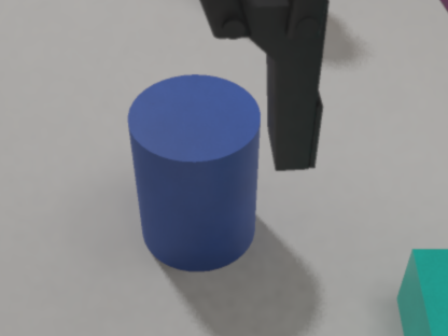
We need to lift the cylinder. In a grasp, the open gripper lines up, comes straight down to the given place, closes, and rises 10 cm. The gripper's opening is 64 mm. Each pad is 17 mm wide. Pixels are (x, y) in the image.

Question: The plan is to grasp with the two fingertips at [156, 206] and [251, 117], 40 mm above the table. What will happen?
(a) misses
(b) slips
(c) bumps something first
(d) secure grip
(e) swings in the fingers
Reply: d
